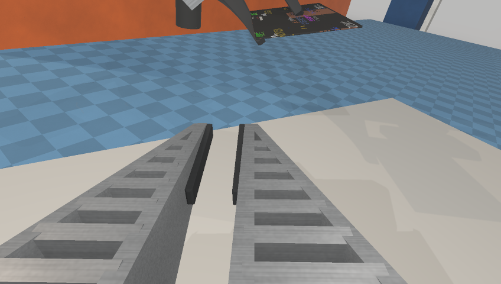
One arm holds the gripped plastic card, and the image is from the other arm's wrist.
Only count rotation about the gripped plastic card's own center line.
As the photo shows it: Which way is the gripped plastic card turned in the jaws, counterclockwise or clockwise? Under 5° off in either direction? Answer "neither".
clockwise
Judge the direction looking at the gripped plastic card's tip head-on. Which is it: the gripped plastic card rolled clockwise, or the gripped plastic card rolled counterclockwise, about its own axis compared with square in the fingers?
clockwise
